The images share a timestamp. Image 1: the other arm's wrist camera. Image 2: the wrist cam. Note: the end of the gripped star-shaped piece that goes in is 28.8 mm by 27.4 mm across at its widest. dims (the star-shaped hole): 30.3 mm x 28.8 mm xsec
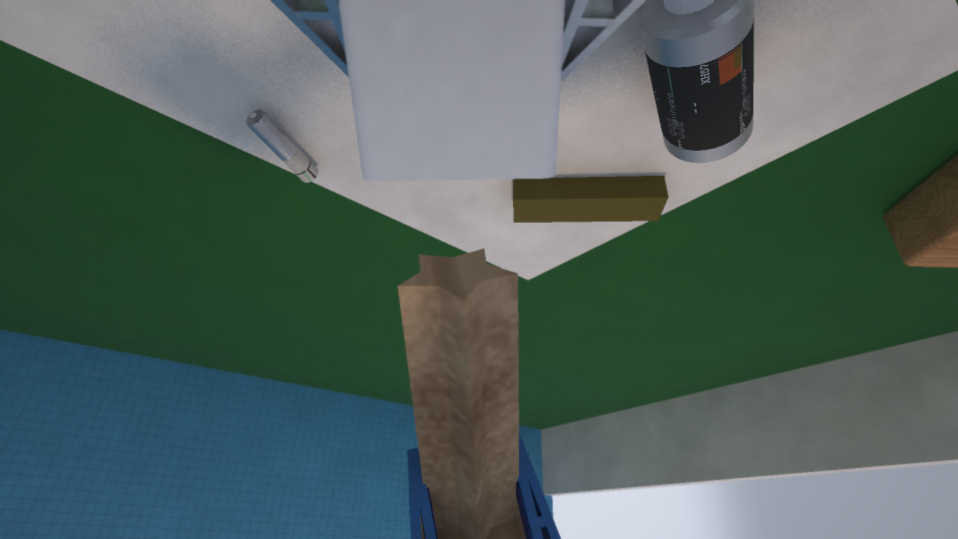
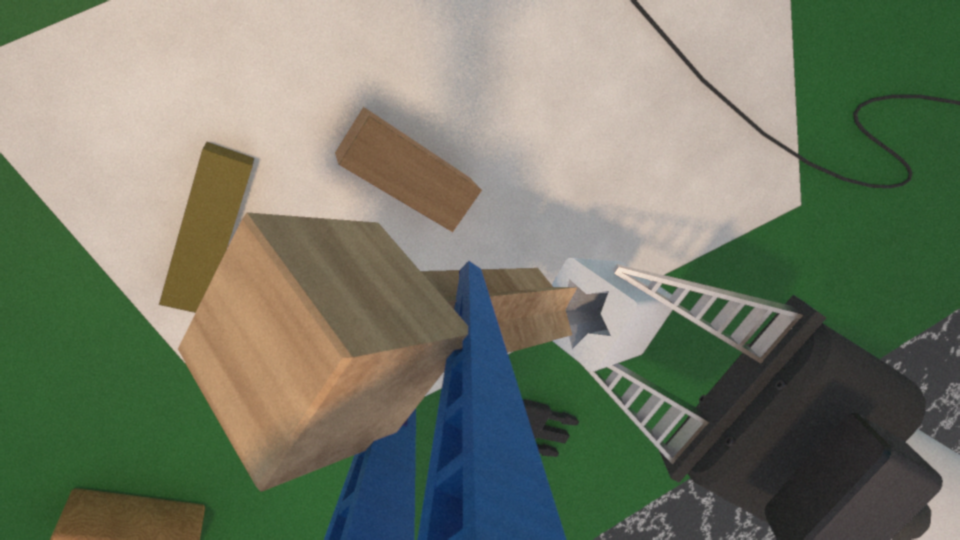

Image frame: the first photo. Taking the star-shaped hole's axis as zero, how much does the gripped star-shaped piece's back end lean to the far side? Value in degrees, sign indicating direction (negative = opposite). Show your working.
Tip at (456, 271)
50 mm back along its center line: (466, 424)
If it were straight, that would be at (463, 422)
The difference has a component of 3.1 px to the near side
At about 2.53 px/mm, that's 3.1 / 2.53 = 1.2 mm
Its back end leans asin(1.2 / 50) = 1° that way, so its tip points to the far side
Answer: -1
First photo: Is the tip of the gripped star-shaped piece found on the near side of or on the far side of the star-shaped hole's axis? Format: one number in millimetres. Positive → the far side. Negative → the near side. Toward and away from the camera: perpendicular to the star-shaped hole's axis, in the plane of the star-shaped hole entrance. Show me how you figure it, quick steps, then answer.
The first photo: tip at (456, 271), star-shaped hole at (462, 153)
The second photo: tip at (545, 306), star-shaped hole at (581, 313)
Let g be the gap along the axis, d the offset away from the first photo's camera, and s the offset to the right in the first photo
s ≈ -2.5 mm
In the first photo it looks 28.0 mm out along the axis: 0.97 g - 0.24 d = 28.0
In the second photo it looks 13.0 mm out along the axis: 0.41 g + 0.63 d + 0.66 s = 13.0
Solving: g = 29.8 mm, d = 3.8 mm
Answer: 3.8
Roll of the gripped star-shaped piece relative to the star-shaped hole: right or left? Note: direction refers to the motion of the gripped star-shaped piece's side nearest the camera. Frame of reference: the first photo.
right
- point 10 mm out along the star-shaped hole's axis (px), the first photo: (464, 198)
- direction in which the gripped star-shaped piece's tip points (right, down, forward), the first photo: [-0.04, -0.90, -0.44]
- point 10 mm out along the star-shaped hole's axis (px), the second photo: (571, 315)
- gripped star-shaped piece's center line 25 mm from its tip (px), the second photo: (512, 311)
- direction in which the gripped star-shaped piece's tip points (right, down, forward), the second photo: [0.55, -0.03, 0.84]
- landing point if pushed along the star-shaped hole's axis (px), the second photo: (578, 303)
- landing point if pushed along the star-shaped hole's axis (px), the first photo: (450, 149)
